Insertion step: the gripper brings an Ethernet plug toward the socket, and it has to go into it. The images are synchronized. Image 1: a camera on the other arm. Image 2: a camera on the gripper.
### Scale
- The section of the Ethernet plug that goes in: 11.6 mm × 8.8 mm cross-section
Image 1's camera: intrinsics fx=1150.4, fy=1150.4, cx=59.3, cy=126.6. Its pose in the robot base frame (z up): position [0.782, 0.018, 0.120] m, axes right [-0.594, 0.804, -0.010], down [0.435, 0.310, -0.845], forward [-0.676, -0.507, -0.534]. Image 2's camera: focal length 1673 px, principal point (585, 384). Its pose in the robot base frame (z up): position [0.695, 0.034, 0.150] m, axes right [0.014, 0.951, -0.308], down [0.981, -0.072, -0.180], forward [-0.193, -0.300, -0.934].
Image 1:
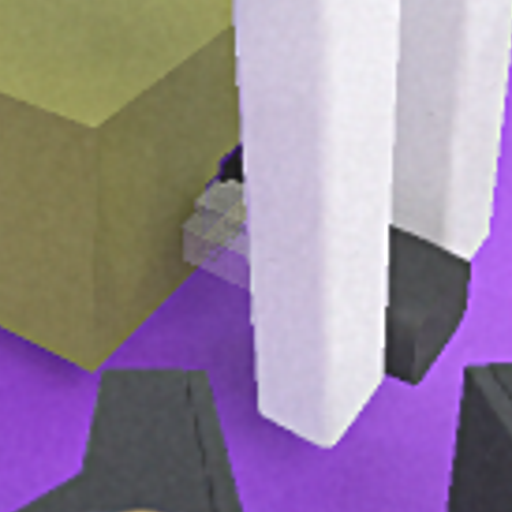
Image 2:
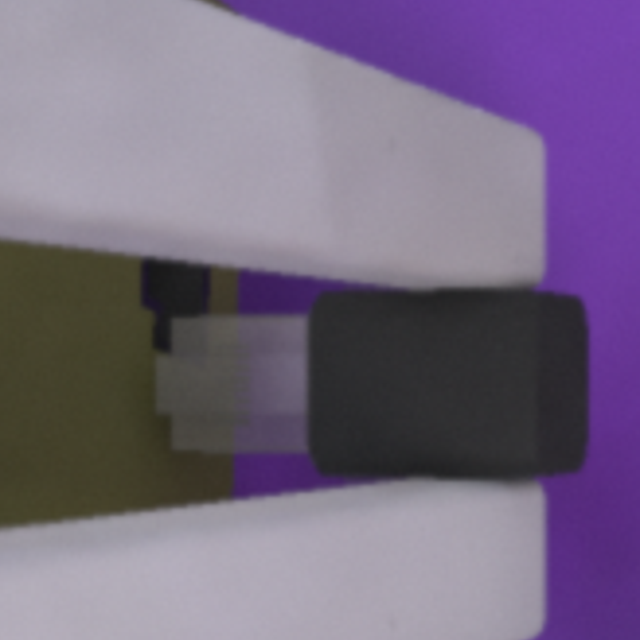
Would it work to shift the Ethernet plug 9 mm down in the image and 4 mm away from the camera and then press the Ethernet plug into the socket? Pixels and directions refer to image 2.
Not yet. That move goes the wrong way. Tilt the Ethernet plug's rear end 4° up in the image and 3° away from the camera, pivoting on its leading end. Turn it 10° clockwise, as seen from its rear end. Shift the Ethernet plug 9 mm up in the image and 4 mm away from the camera. Then guide it straight in.

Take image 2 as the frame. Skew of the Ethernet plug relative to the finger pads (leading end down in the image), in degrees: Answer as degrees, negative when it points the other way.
0
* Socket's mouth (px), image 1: (228, 188)
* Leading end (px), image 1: (206, 218)
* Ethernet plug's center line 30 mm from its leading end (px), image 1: (402, 305)
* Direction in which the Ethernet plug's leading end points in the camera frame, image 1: [-0.75, -0.32, 0.57]
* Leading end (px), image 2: (190, 383)
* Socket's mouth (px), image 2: (183, 282)
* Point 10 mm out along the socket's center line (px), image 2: (281, 272)
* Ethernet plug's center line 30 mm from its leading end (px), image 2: (503, 383)
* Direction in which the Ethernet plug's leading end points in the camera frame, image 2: [-0.94, 0.00, 0.34]
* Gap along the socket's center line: 2 mm
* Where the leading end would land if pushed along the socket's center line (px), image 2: (172, 385)
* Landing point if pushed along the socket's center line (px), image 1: (195, 213)
